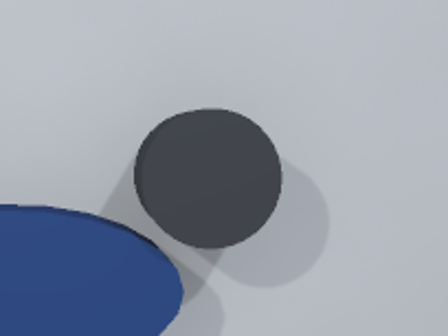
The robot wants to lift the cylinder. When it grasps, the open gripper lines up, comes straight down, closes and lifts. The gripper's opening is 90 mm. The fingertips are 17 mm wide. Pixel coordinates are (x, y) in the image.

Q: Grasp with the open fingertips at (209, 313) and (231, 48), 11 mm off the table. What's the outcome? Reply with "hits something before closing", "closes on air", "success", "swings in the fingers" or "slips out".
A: success
